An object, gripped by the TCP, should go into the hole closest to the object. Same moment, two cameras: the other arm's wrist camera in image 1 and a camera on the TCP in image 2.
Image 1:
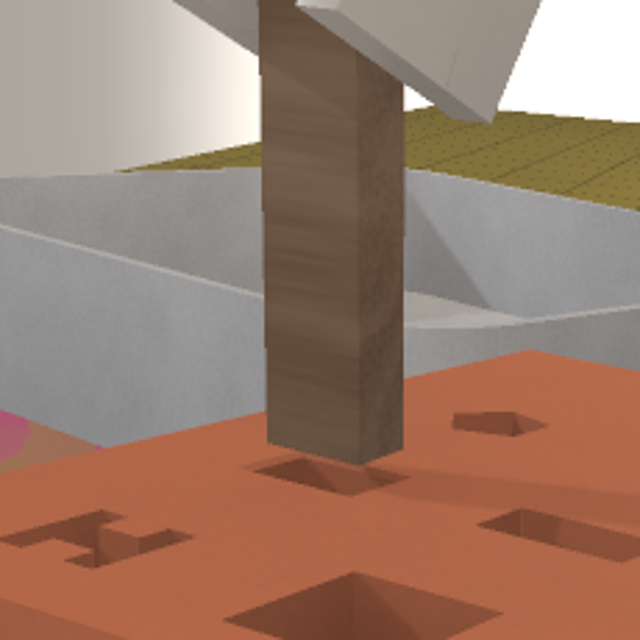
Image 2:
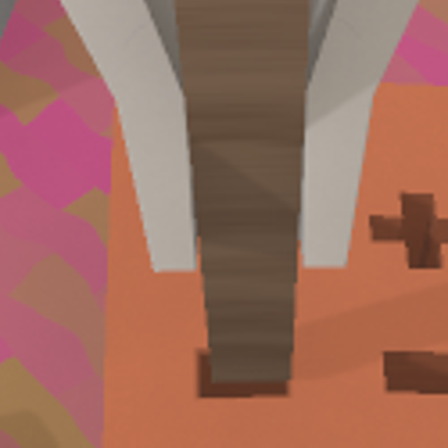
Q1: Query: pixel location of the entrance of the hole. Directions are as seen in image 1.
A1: [325, 472]

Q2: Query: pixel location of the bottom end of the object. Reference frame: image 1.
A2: [335, 446]

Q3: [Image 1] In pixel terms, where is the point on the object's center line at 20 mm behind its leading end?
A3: [333, 231]

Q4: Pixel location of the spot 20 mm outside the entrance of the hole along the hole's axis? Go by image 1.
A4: [332, 258]

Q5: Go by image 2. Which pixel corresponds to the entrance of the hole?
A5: [243, 372]

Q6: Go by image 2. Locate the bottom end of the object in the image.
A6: [251, 362]

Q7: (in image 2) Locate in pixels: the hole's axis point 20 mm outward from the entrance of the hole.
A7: [240, 292]

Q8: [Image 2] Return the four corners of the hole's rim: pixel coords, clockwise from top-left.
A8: [198, 351], [286, 349], [288, 394], [199, 396]

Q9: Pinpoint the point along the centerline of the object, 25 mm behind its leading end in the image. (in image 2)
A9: [249, 265]

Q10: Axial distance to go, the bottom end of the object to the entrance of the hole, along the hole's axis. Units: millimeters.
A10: 2.7 mm

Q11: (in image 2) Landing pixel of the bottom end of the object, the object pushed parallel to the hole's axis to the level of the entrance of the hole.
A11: [251, 372]

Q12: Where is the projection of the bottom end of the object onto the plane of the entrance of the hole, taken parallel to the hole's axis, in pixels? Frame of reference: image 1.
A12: [334, 475]

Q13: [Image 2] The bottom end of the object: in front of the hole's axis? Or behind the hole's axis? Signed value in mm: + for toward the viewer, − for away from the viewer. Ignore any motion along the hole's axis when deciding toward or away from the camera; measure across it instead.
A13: 0.0

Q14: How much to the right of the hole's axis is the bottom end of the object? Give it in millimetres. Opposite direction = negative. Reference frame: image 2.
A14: 1.1

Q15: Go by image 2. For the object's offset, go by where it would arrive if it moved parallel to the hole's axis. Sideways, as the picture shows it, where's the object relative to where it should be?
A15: Too far right

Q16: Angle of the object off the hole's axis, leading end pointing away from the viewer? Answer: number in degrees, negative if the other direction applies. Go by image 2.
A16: 4

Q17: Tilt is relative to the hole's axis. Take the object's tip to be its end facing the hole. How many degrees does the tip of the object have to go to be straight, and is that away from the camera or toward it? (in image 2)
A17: 4°, toward the camera

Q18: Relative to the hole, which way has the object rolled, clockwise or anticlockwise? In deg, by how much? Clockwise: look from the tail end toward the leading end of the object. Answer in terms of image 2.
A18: 0 deg

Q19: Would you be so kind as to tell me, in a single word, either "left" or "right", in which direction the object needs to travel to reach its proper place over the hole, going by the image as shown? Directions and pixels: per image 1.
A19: left

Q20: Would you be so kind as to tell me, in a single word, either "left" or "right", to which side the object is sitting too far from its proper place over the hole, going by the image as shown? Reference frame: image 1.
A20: right
